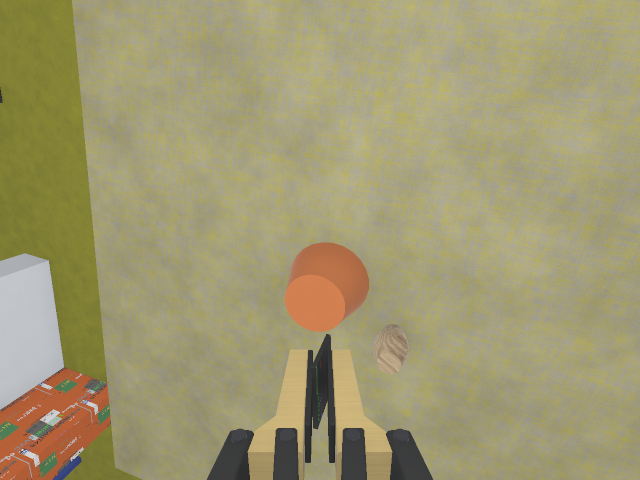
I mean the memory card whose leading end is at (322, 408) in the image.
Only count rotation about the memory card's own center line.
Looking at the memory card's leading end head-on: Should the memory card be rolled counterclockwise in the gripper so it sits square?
no
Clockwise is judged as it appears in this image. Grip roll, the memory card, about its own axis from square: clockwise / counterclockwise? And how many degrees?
16° clockwise
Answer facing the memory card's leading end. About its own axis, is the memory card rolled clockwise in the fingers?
no
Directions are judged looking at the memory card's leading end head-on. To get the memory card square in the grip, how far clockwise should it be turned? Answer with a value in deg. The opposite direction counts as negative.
16
